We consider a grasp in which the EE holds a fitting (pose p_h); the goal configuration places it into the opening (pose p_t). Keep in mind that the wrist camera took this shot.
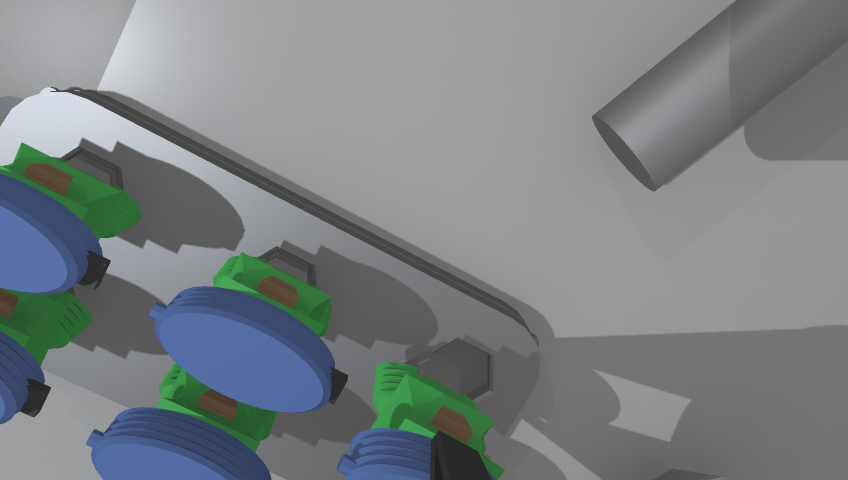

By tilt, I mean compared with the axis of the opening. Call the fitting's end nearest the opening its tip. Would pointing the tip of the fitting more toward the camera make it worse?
Yes
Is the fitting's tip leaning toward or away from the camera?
It's leaning toward the camera.
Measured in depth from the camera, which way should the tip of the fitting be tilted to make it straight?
Away from the camera
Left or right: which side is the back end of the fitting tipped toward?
Left
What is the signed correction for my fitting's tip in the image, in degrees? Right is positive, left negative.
-2°
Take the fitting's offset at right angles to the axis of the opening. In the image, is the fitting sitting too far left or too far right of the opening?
Left
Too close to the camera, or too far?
Too close.
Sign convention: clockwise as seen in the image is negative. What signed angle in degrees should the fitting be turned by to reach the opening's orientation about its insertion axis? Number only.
2
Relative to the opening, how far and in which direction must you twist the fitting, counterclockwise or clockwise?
Twist it 2° counterclockwise.
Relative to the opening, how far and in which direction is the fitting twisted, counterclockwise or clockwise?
It's twisted 2° clockwise.
